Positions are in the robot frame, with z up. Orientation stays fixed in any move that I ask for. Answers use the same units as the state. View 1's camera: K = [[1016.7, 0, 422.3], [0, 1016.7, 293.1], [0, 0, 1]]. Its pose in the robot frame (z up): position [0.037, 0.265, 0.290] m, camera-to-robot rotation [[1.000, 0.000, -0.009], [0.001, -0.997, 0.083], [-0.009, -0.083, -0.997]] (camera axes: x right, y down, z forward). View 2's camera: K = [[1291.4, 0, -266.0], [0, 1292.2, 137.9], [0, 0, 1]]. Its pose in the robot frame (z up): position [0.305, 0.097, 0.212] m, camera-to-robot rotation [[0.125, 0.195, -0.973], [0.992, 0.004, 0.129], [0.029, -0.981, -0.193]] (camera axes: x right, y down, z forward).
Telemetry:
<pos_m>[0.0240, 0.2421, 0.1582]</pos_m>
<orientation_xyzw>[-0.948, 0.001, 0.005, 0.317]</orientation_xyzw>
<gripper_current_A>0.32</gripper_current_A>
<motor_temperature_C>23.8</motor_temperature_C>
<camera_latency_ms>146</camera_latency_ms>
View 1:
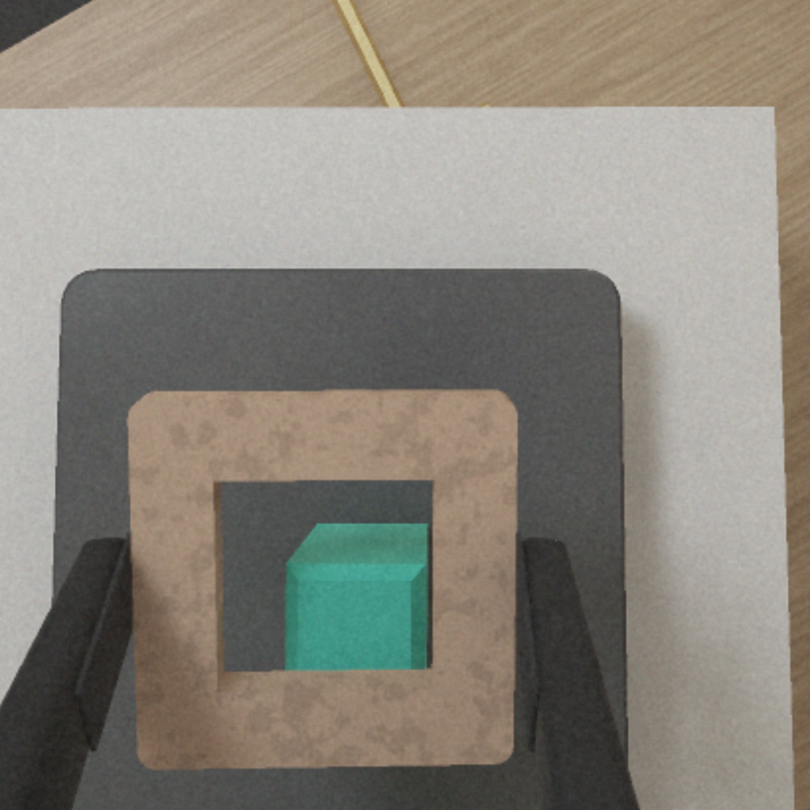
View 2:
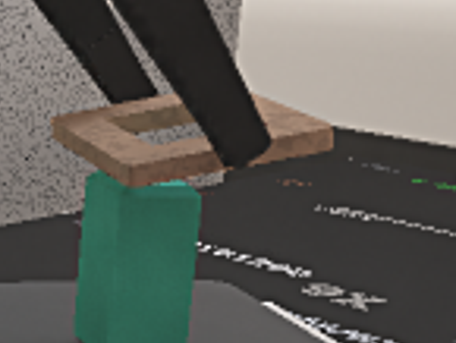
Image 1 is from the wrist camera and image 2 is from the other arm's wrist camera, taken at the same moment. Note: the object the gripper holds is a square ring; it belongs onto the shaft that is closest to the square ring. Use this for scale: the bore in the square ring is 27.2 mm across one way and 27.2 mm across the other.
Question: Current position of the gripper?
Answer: [0.0240, 0.2421, 0.1582]
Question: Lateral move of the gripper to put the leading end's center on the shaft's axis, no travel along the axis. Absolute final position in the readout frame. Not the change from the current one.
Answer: [0.0270, 0.2315, 0.1582]
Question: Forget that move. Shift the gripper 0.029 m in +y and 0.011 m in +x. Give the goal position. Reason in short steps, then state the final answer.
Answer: Now at [0.0240, 0.2421, 0.1582]
Move by [0.0110, 0.0290, 0.0000]
x: 0.0240 + 0.0110 = 0.0350
y: 0.2421 + 0.0290 = 0.2711
z: 0.1582 + 0.0000 = 0.1582
Answer: [0.0350, 0.2711, 0.1582]
